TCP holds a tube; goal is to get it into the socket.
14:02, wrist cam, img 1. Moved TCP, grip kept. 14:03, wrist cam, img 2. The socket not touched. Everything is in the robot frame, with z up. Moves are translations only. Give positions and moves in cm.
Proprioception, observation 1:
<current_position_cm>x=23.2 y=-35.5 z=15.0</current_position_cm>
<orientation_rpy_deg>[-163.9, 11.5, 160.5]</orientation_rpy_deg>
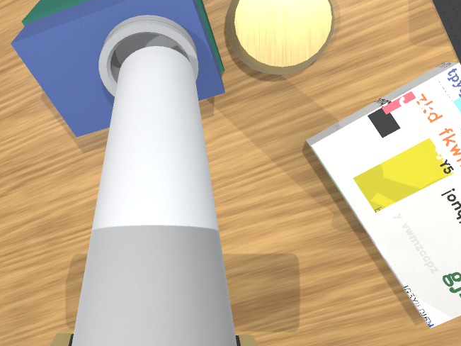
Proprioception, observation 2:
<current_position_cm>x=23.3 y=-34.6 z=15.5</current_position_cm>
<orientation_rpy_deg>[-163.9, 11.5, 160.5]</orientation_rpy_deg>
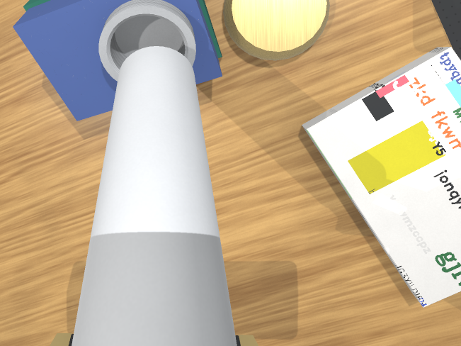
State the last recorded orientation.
[-163.9, 11.5, 160.5]

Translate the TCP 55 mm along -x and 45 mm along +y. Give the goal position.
x=17.8 y=-30.1 z=15.5
